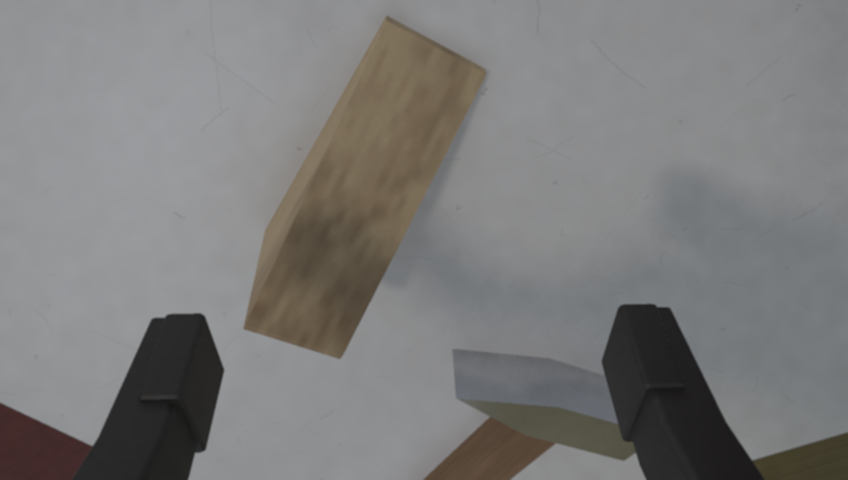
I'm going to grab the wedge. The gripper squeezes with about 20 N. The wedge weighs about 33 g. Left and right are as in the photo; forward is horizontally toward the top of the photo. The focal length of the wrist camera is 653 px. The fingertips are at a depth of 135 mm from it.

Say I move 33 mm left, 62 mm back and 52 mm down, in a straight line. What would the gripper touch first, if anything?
Nothing

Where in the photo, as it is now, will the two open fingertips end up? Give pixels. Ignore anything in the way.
(187, 332) and (434, 327)

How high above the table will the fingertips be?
20 mm

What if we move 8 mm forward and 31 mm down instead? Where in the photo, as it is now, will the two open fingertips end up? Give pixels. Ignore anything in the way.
(235, 213) and (584, 206)

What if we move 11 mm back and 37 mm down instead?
(254, 252) and (567, 246)
